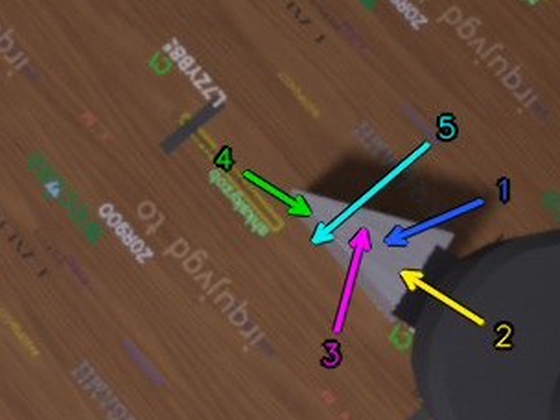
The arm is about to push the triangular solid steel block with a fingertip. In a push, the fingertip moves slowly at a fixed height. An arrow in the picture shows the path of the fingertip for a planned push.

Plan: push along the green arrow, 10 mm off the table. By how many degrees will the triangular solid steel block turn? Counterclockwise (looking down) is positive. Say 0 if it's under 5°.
0
